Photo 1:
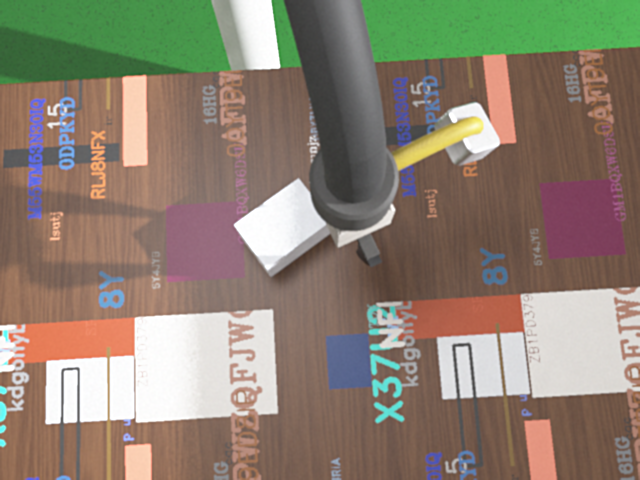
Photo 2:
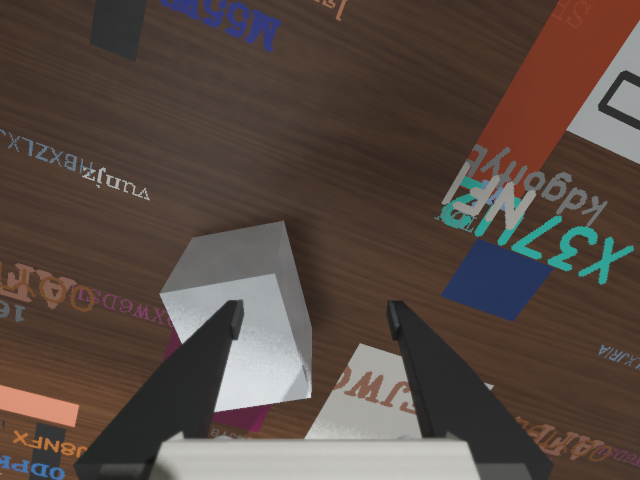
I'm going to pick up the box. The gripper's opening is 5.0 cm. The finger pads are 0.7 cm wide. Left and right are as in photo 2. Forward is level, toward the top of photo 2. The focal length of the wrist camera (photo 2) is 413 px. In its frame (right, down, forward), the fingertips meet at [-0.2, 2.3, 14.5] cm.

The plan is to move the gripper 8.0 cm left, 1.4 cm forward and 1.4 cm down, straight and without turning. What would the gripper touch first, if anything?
Nothing

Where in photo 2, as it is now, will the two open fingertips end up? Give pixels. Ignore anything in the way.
[27, 254] and [165, 254]

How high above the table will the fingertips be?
7.4 cm

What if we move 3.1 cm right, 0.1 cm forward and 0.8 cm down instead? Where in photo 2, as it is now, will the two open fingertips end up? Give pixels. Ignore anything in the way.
[331, 290] and [467, 290]

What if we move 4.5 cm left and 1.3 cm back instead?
[122, 335] and [260, 335]

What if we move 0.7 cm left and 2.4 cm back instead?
[231, 359] and [364, 359]

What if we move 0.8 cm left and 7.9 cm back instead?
[239, 453] and [354, 453]
